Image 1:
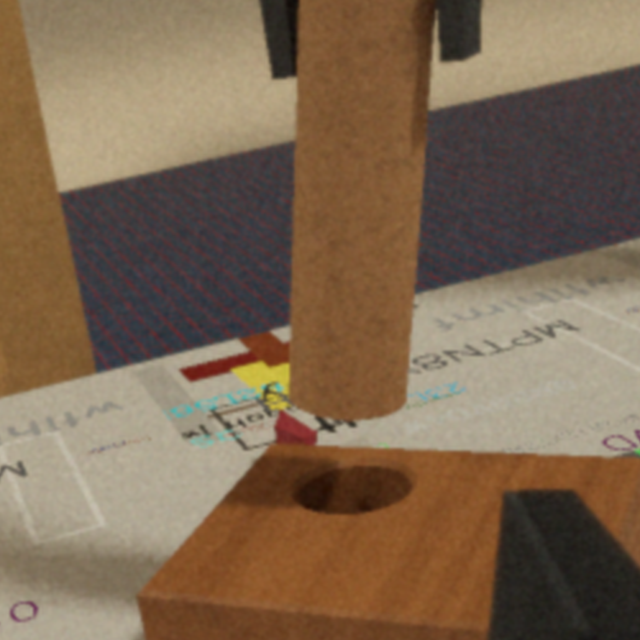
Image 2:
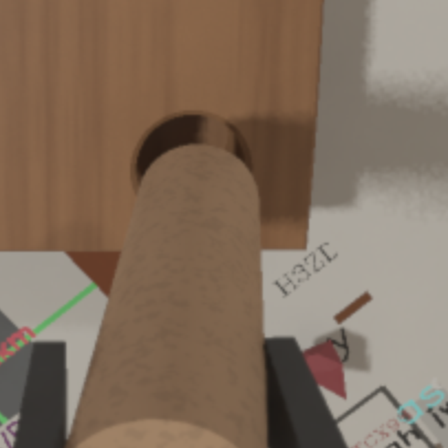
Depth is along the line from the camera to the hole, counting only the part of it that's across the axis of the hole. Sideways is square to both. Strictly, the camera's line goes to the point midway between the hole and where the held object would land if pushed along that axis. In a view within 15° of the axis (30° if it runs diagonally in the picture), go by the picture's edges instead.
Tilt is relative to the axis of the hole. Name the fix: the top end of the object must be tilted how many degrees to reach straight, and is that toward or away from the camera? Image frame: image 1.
2 degrees away from the camera

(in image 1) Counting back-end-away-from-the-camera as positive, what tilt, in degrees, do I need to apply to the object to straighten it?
2 degrees

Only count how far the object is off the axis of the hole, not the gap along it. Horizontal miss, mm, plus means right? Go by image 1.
1.0 mm

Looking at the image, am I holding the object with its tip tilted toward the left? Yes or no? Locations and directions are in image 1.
Yes

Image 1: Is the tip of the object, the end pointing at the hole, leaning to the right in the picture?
No
